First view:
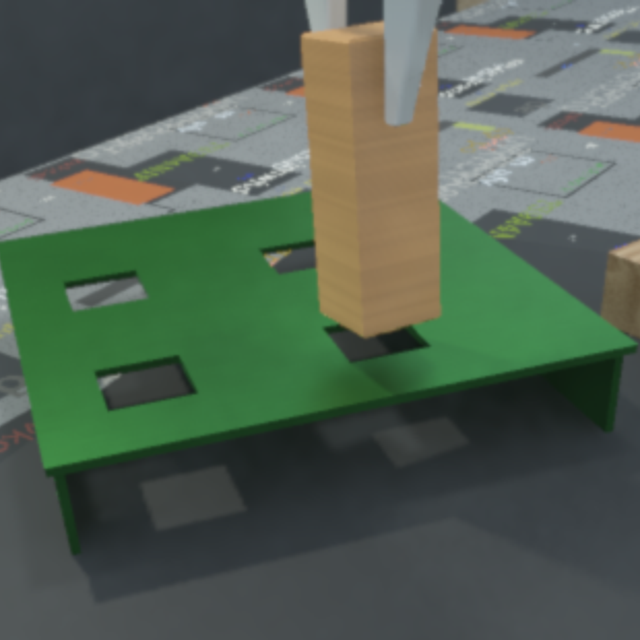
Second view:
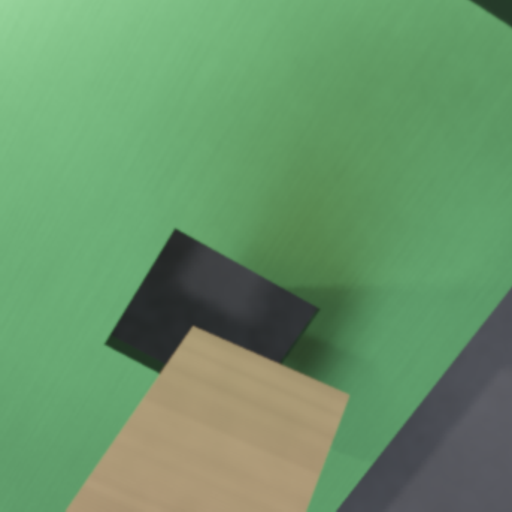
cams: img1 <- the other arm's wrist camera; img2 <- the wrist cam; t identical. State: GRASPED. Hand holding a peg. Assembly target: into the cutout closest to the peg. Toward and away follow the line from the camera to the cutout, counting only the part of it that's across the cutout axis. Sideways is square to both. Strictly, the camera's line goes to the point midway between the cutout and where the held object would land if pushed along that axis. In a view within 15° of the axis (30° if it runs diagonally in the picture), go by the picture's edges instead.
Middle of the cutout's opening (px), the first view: [375, 336]
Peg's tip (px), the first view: [379, 316]
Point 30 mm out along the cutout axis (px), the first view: [374, 249]
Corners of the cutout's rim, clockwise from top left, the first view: [321, 327], [398, 312], [432, 346], [350, 363]
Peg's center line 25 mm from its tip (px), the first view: [376, 236]
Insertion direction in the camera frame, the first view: [0.05, 0.82, 0.57]
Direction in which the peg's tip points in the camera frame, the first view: [0.08, 0.87, 0.49]
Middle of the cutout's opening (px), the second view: [210, 327]
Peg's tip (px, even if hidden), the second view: [245, 420]
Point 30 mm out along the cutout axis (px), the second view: [157, 441]
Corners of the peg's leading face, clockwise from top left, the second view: [198, 330], [343, 393], [290, 506], [152, 446]
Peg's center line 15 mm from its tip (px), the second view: [215, 480]
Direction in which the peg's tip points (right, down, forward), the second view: [0.10, -0.36, 0.93]
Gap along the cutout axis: 13.0 mm
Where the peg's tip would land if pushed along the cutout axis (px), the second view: [262, 373]
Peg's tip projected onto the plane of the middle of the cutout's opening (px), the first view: [379, 354]

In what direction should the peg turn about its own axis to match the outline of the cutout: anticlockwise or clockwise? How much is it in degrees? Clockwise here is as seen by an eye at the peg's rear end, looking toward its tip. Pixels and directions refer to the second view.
9.4° clockwise

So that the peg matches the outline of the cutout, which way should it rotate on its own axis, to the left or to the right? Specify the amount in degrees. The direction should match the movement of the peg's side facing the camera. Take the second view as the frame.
9.4° right

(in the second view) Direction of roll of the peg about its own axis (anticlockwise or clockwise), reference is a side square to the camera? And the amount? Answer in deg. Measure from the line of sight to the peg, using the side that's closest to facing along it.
3.0° anticlockwise

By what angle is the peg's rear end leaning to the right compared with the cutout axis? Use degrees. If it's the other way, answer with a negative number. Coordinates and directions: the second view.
-5.0

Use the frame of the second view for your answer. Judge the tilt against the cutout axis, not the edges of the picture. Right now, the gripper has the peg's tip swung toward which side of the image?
Right

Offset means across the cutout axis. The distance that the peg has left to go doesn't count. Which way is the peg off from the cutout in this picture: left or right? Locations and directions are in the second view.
right

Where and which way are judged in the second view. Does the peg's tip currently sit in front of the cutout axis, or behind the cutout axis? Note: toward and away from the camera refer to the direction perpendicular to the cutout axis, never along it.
Behind

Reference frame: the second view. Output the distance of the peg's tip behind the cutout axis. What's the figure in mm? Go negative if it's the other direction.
5.3

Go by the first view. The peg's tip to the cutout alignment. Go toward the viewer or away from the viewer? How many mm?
12.4 mm away

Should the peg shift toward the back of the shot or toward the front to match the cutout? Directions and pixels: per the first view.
Toward the back
